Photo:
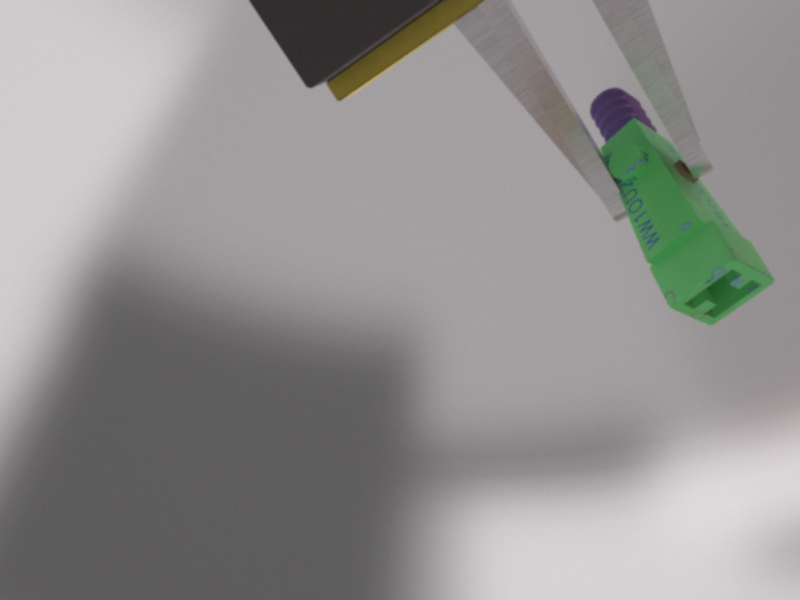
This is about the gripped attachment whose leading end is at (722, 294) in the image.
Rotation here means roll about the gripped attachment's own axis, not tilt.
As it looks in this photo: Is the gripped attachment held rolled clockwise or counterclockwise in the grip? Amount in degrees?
counterclockwise, 16.0°

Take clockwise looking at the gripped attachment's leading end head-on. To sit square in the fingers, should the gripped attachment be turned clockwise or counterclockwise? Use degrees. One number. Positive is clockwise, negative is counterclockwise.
16.0

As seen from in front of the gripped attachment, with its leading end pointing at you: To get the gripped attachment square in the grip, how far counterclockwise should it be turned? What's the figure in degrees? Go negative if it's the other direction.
-16.0

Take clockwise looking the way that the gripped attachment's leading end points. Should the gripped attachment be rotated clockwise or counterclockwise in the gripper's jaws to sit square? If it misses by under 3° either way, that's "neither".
counterclockwise
